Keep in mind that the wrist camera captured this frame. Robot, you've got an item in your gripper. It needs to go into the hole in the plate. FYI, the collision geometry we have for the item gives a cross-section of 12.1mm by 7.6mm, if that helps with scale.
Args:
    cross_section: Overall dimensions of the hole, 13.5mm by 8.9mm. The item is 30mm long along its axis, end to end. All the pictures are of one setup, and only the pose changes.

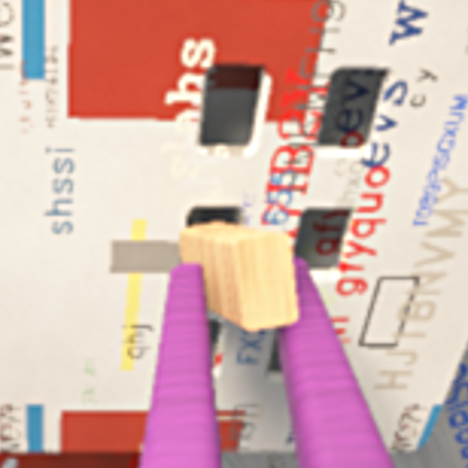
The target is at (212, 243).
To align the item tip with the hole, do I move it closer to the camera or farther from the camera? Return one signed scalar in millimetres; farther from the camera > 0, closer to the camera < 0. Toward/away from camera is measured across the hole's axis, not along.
-0.2
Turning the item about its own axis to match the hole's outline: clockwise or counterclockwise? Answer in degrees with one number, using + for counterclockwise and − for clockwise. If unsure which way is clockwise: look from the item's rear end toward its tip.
-9
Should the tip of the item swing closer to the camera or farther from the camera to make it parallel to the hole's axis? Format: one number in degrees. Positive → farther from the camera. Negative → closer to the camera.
-24
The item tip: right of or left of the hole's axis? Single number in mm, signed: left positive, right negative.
2.2
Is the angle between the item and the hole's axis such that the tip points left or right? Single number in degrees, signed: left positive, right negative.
14
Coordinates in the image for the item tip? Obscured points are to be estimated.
(204, 261)
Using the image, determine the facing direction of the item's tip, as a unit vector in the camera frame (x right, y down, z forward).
[-0.14, -0.18, 0.97]
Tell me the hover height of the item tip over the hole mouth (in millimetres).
4.4

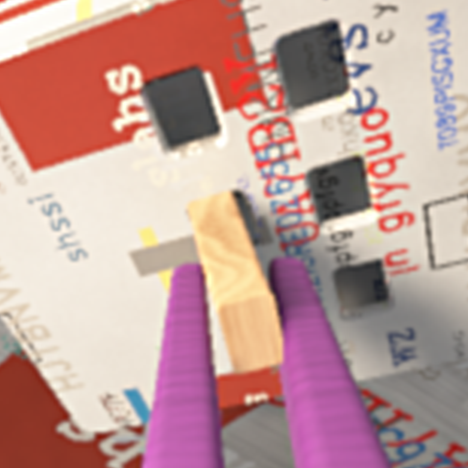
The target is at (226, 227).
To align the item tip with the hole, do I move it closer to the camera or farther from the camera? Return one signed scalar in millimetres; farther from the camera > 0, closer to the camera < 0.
1.8
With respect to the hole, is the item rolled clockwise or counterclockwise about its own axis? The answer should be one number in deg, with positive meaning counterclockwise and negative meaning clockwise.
-4
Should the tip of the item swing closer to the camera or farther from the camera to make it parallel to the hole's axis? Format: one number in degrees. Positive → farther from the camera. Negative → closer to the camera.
-12
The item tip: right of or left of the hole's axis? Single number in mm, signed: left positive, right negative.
1.5
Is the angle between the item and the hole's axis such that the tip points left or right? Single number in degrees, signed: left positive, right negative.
6
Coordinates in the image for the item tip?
(216, 227)
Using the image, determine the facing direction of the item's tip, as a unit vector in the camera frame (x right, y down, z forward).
[-0.03, -0.59, 0.80]
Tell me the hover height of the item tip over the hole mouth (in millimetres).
1.8

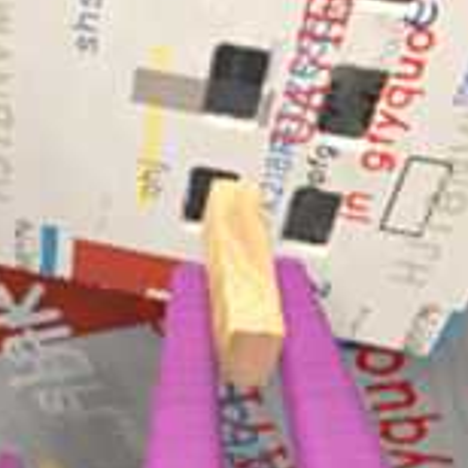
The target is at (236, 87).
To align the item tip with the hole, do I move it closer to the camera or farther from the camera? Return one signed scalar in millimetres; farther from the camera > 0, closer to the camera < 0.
-11.8
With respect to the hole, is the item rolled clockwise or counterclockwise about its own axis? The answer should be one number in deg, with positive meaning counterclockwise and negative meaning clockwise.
-1
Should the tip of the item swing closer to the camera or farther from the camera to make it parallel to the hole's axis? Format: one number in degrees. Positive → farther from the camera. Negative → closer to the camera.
6
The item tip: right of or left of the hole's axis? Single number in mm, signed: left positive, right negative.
-2.8
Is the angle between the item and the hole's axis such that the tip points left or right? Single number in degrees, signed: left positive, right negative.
12
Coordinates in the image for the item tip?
(228, 210)
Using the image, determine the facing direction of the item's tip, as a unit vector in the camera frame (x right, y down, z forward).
[0.02, -0.78, 0.63]
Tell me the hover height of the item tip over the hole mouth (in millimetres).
18.5

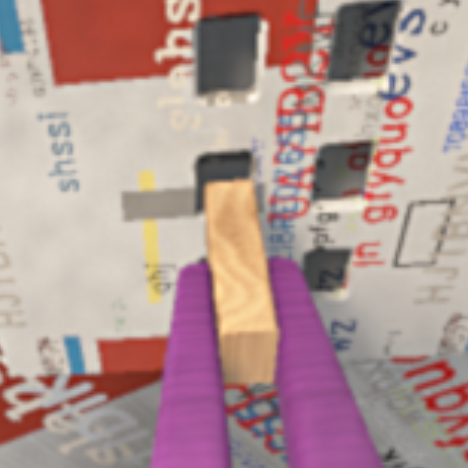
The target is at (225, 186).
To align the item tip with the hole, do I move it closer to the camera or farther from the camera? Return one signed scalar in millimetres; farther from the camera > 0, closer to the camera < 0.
0.0
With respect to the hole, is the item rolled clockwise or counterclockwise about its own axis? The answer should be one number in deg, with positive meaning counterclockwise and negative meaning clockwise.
0
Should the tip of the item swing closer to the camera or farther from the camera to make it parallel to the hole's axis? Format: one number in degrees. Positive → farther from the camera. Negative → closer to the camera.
0
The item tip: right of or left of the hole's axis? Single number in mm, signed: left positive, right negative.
0.0
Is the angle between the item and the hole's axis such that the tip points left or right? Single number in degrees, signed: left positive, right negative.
0
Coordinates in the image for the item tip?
(228, 210)
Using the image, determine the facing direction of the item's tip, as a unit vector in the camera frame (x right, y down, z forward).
[0.02, -0.78, 0.63]
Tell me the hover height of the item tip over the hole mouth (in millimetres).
5.9

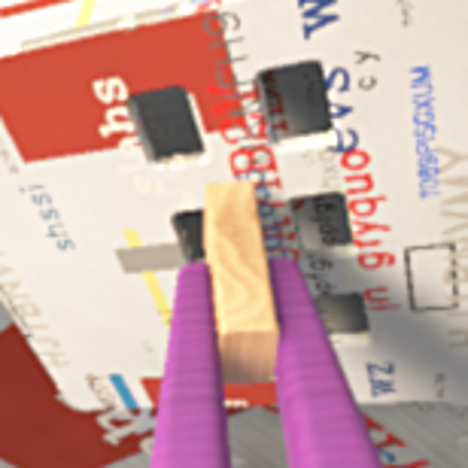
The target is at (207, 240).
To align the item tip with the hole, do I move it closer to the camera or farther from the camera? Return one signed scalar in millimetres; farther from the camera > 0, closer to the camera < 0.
8.5
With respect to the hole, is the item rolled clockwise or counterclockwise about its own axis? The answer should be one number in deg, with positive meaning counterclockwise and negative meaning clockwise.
-15
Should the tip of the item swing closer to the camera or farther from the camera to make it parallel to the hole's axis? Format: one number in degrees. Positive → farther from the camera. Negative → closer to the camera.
-2
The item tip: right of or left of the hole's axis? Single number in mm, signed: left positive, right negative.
-2.6
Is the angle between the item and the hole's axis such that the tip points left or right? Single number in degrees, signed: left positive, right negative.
11
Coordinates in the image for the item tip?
(228, 210)
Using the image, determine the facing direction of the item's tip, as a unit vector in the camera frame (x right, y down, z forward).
[0.02, -0.78, 0.63]
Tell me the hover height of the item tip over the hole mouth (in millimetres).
1.0

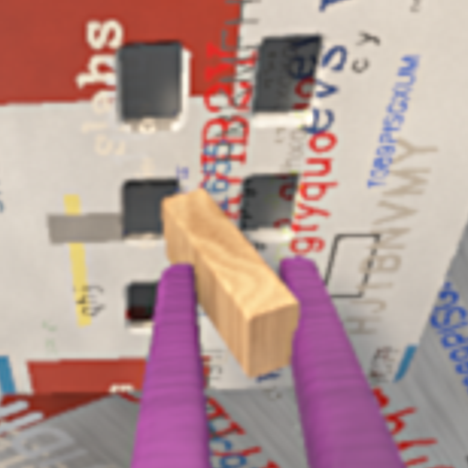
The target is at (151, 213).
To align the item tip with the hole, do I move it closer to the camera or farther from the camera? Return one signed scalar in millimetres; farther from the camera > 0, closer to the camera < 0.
-1.3
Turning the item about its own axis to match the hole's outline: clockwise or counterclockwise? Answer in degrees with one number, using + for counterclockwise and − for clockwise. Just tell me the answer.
-3
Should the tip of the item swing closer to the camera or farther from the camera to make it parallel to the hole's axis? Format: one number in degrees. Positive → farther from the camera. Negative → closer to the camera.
-6
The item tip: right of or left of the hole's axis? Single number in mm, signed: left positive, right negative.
-5.4
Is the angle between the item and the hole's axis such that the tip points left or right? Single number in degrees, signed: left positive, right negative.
20
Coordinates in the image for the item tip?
(185, 224)
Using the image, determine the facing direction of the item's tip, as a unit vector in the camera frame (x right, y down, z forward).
[-0.31, -0.63, 0.71]
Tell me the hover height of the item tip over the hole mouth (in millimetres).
2.0

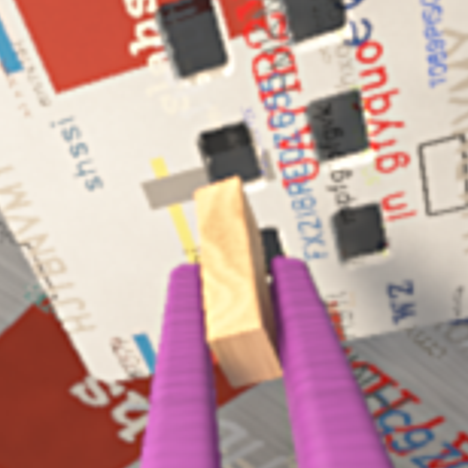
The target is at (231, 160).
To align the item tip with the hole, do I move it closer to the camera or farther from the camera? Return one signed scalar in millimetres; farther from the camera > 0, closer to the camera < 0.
2.8
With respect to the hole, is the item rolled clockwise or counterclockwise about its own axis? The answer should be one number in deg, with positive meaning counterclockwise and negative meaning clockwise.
2
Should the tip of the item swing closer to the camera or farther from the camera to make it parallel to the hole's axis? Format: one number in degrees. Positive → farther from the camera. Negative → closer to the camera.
7
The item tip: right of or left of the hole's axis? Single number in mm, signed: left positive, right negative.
0.9
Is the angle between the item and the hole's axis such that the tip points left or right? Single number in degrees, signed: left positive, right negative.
5
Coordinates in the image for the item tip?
(227, 210)
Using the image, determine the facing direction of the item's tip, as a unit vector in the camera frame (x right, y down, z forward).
[0.02, -0.78, 0.63]
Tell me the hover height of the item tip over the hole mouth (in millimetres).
19.2

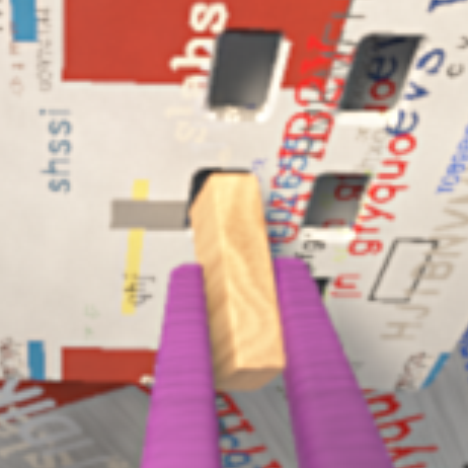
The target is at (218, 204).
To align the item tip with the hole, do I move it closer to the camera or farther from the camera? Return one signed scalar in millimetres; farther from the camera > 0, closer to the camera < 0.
4.1
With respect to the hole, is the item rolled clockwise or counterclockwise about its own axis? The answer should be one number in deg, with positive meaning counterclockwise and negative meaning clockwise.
-8
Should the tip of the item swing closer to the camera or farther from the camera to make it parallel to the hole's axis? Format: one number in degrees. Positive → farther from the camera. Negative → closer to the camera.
21
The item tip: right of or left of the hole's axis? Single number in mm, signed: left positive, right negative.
-0.8
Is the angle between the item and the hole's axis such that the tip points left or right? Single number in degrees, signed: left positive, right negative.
1
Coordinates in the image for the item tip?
(222, 194)
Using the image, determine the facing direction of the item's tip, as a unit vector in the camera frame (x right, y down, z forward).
[-0.07, -0.94, 0.32]
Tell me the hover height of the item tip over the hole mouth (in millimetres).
2.5
